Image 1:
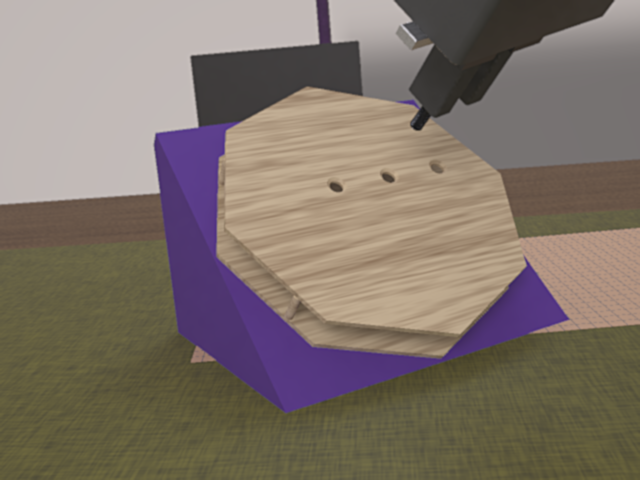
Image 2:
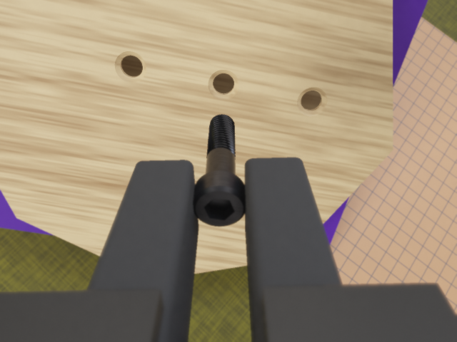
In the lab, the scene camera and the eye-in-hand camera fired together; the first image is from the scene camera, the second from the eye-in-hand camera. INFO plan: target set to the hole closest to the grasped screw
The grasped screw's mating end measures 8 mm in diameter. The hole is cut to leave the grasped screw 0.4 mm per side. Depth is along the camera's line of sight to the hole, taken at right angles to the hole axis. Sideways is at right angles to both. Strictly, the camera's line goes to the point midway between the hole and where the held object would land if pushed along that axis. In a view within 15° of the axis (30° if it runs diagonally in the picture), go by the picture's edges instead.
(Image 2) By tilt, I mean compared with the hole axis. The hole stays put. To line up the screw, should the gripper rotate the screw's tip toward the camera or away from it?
Rotate the tip 7° away from the camera.
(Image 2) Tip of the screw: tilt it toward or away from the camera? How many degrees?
Away, 7°
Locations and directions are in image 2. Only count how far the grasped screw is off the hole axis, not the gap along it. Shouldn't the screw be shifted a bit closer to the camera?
Yes
